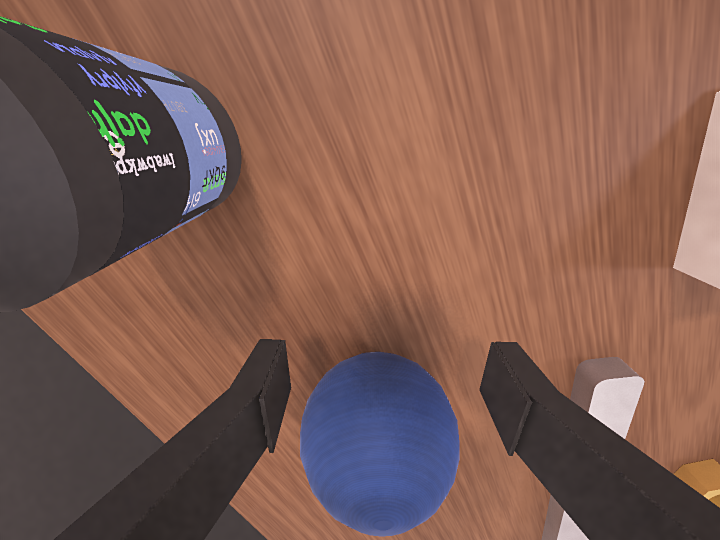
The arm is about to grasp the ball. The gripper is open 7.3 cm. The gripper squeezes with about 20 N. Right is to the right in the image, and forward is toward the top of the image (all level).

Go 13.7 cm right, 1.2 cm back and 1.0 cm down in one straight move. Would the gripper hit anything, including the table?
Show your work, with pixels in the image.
Path of the gripper's tip: [386, 365] to [713, 371]
Height above the table: 4.4 cm to 3.4 cm
After 3.0 cm, a finger hits the ball at [366, 388].
Answer: Yes.
